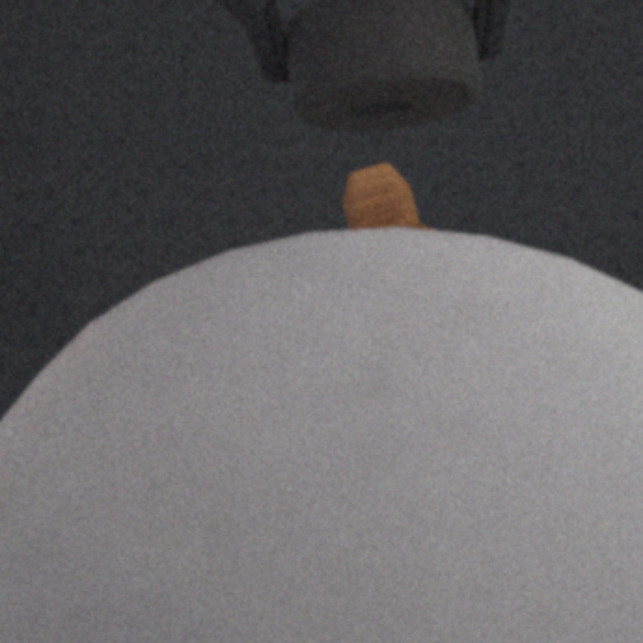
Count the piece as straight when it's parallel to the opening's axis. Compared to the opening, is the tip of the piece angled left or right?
Left.
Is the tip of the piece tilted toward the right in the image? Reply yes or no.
no
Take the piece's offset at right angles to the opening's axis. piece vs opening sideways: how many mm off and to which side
3.0 mm, left
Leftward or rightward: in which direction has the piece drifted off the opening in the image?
Leftward
